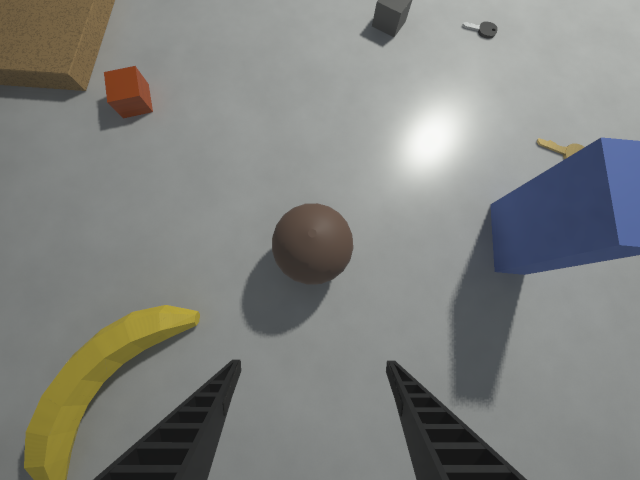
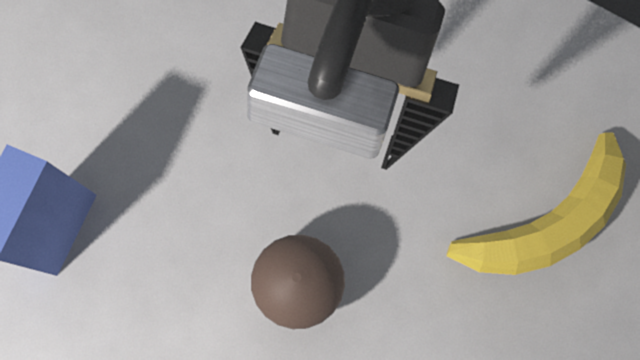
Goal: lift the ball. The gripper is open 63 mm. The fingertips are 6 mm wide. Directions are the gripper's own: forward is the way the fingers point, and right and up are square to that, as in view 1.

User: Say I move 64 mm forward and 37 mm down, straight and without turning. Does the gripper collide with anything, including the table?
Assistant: No.
